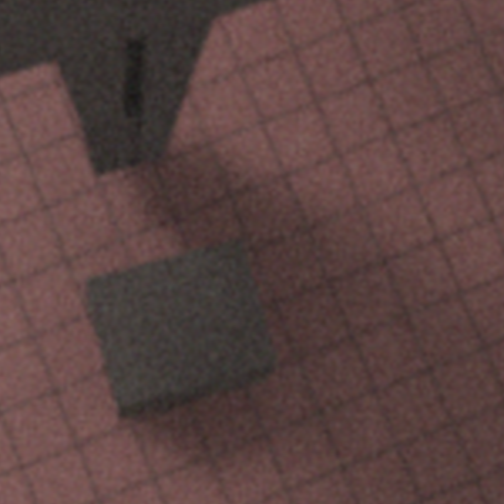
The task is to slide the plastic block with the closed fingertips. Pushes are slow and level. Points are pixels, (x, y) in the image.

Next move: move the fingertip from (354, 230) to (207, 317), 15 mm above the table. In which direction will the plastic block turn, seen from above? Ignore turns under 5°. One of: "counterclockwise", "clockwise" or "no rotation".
no rotation
